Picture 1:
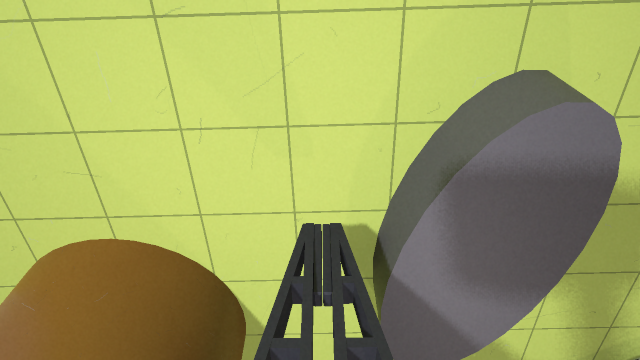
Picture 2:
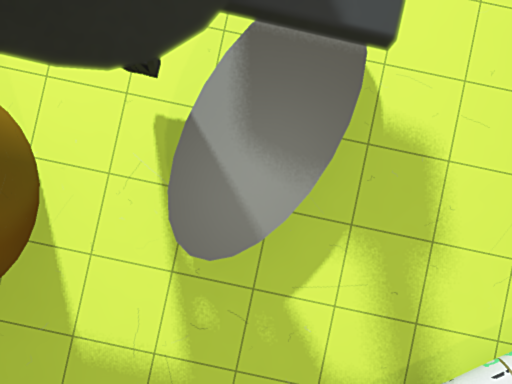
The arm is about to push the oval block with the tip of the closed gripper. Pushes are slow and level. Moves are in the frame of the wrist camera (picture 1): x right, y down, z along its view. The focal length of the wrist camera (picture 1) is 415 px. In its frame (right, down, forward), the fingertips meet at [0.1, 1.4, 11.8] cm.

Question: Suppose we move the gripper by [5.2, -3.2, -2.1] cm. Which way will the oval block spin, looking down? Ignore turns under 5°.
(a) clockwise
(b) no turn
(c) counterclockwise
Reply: a

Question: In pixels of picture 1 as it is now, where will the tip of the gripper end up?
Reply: [542, 102]

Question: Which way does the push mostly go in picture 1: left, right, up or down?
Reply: right

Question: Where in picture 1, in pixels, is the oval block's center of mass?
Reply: [470, 239]

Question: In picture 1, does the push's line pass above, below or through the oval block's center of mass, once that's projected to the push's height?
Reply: Above it

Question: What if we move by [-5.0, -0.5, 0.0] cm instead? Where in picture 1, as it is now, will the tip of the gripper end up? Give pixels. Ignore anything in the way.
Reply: [147, 213]
